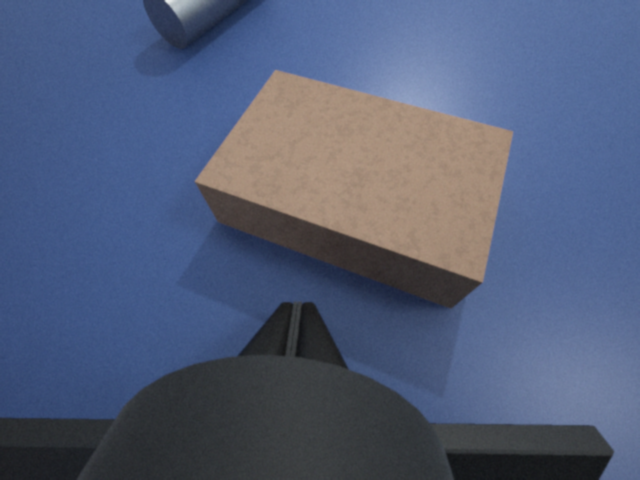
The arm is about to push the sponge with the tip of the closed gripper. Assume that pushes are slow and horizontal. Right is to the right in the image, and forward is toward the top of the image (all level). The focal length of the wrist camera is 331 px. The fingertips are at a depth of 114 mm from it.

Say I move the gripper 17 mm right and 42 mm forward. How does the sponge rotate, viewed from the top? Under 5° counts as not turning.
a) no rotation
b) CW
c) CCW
a

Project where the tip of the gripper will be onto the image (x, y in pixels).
[343, 211]

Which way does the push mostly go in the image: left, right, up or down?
up
